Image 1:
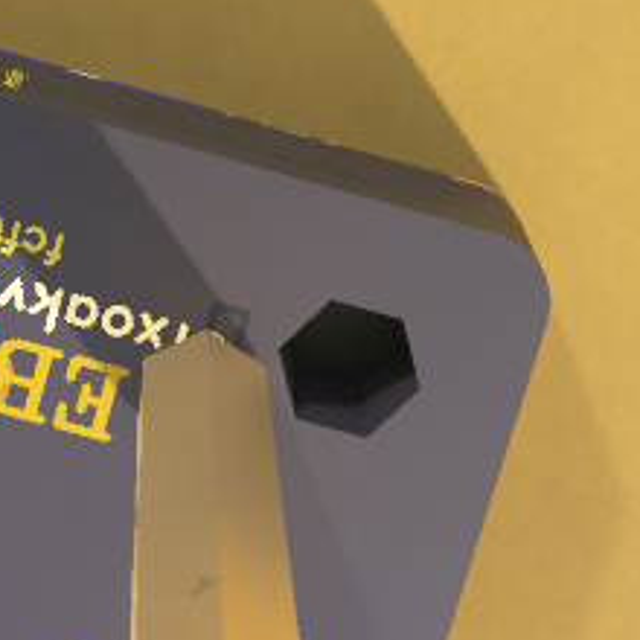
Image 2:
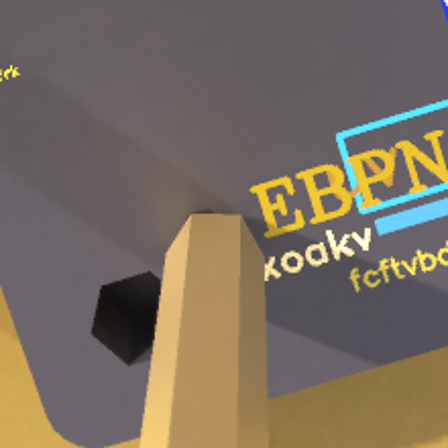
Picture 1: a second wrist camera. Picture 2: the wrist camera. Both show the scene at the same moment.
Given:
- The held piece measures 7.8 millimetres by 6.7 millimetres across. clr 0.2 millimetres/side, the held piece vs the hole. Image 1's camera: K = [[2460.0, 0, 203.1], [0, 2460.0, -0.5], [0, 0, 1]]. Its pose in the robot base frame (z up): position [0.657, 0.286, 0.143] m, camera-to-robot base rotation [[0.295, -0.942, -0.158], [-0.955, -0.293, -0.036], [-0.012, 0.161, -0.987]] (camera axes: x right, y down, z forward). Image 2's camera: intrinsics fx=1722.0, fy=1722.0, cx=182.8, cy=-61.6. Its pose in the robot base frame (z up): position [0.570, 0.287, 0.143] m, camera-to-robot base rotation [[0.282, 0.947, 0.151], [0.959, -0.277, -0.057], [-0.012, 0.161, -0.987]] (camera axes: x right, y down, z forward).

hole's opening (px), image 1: [349, 369]
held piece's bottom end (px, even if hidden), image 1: [201, 393]
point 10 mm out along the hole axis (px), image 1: [358, 429]
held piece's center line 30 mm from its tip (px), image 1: [210, 619]
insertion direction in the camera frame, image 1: [0.01, -0.16, 0.99]
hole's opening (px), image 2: [139, 318]
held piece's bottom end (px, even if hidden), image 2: [215, 252]
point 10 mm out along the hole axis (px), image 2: [134, 369]
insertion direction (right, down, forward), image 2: [0.01, -0.16, 0.99]
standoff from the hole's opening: 0 mm
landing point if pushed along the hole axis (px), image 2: [215, 251]
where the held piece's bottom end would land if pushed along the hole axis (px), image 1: [201, 392]
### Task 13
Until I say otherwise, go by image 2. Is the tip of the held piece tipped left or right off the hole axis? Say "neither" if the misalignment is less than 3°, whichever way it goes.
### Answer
neither
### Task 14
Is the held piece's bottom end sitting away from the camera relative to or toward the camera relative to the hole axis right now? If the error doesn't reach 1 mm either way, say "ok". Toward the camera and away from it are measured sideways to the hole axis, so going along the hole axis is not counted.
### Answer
toward
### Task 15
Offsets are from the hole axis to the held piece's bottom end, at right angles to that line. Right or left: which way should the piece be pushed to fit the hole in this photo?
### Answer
It should be pushed to the left.
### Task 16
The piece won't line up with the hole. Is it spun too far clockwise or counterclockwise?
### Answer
It's spun 19° too far clockwise.
